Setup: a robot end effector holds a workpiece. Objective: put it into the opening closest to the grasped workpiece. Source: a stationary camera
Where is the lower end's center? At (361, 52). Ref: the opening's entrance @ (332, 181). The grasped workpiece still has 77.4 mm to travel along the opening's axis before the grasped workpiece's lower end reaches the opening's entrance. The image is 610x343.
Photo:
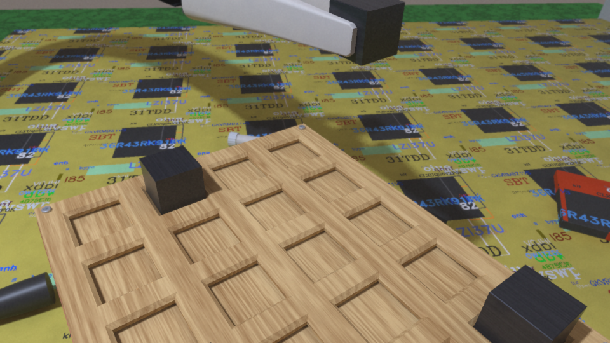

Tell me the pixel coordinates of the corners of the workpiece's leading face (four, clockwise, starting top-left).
(327, 50), (362, 40), (397, 54), (361, 66)
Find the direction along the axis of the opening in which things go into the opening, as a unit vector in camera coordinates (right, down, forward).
[-0.03, 0.82, 0.58]
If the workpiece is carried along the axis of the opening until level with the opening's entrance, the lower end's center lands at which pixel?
(348, 172)
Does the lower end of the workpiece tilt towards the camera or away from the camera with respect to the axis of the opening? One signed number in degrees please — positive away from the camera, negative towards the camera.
2
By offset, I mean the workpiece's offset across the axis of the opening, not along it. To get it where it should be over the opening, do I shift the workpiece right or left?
left
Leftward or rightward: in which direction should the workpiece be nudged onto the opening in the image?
Leftward
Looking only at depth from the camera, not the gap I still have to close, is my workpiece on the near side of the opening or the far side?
It's on the far side.
